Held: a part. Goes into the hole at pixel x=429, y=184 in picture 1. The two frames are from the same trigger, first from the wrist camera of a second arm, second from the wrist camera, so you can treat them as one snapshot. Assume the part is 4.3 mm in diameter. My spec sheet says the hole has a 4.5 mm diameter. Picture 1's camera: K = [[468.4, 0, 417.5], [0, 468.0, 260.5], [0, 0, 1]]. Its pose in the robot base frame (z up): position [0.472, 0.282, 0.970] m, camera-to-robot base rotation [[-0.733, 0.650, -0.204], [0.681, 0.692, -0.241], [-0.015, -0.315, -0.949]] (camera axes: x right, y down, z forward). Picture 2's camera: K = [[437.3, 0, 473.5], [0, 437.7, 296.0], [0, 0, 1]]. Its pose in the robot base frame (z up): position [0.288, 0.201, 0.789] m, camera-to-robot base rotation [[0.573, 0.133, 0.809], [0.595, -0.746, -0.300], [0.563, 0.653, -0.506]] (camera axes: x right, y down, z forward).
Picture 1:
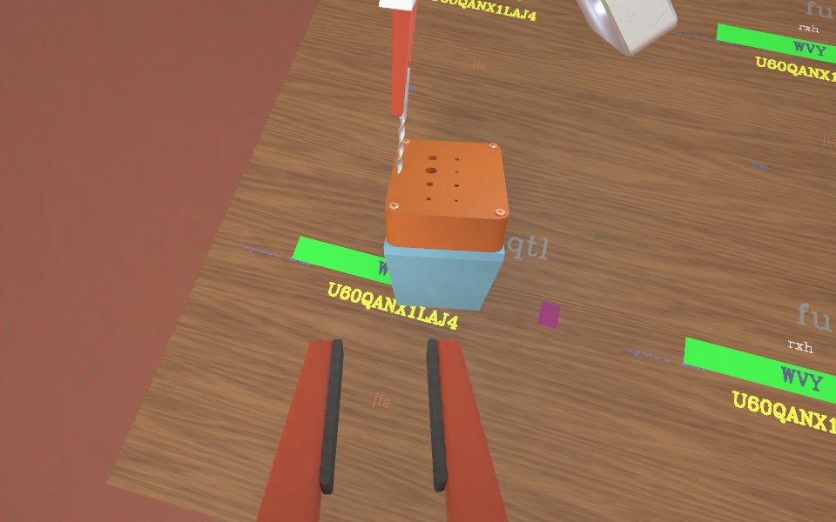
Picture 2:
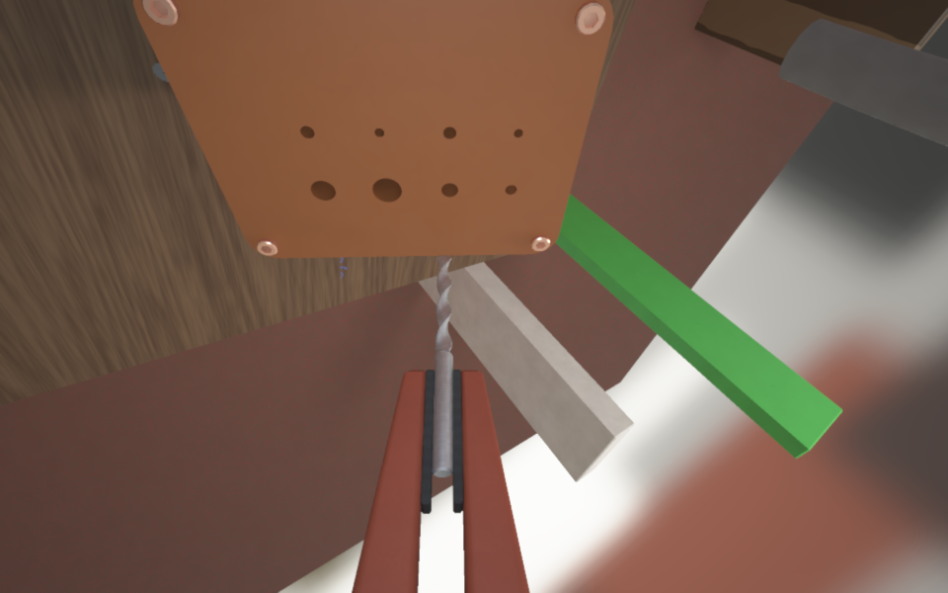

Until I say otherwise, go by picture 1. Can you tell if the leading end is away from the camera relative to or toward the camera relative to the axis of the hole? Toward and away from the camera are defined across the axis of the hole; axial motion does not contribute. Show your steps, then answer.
Picture 1: leading end at (398, 172), hole at (429, 184)
Picture 2: leading end at (444, 258), hole at (449, 190)
Let g be the gap along the axis, d the offset away from picture 1's camera, and s the offset to the right in picture 1
s ≈ -19.6 mm
In picture 1 it looks 6.4 mm out along the axis: 0.85 g + 0.53 d + 0.02 s = 6.4
In picture 2 it looks -2.5 mm across the axis (right is positive): -1.0 d - 0.02 s = -2.5
Solving: g = 6.2 mm, d = 2.9 mm
Answer: Away
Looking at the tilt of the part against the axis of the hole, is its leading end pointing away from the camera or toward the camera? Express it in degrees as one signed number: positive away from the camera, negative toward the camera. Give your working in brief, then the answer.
Leading end at (398, 172)
30 mm back along its center line: (401, 126)
If it were straight, that would be at (398, 126)
The difference has a component of 0.6 px away from the camera
At about 0.76 px/mm, that's 0.6 / 0.76 = 0.8 mm
Its rear end leans asin(0.8 / 30) = 2° that way, so its leading end points toward the camera
Answer: -2
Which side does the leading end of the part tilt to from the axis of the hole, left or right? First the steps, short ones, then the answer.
Leading end at (398, 172)
30 mm back along its center line: (401, 126)
If it were straight, that would be at (398, 126)
The difference has a component of 3.6 px right
At about 1.72 px/mm, that's 3.6 / 1.72 = 2.1 mm
Its rear end leans asin(2.1 / 30) = 4° that way, so its leading end points left
Answer: Left
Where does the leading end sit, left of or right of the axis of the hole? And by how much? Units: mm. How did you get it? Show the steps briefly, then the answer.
Leading end at (398, 172), hole at (429, 184)
Gap along the axis ≈ 6.2 mm
Pushed straight in, it lands at (398, 180)
Its miss has a component of 31.2 px left
Scale that way ≈ 1.59 px/mm
Offset = 31.2 / 1.59 = 19.6 mm
Answer: Left, 19.6 mm
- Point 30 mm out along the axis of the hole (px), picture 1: (431, 139)
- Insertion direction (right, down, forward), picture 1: [-0.02, 0.75, 0.66]
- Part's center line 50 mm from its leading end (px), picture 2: (443, 411)
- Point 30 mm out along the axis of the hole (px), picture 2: (453, 271)
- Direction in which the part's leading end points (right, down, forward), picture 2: [-0.04, -0.73, 0.69]
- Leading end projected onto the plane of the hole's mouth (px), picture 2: (444, 243)
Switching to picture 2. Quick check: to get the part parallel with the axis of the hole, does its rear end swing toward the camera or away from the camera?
Away
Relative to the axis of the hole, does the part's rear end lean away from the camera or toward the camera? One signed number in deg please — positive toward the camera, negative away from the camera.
4
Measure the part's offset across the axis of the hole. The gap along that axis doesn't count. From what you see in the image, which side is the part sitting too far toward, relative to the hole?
The left
